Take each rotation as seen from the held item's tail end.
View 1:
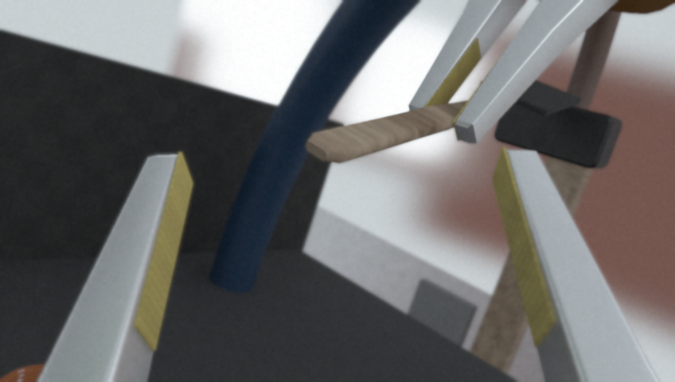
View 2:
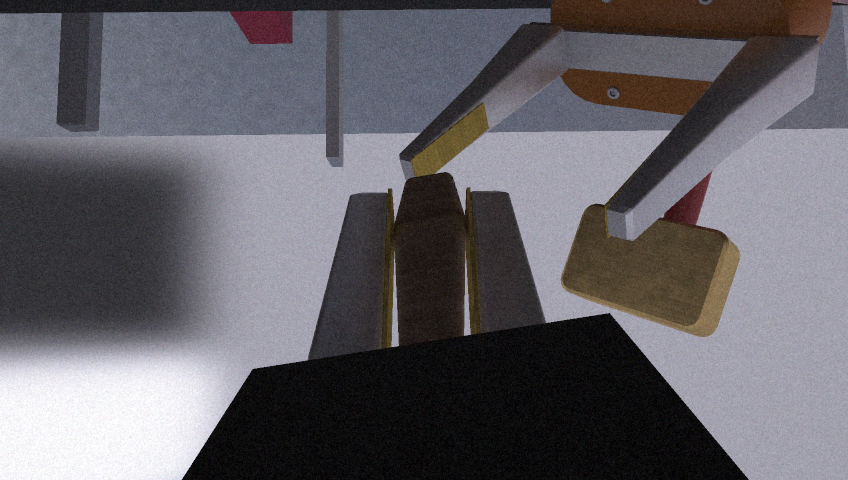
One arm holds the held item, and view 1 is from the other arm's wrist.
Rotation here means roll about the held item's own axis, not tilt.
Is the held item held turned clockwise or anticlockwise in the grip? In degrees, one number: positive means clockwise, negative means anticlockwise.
-9

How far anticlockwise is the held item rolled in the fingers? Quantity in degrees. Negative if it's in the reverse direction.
9
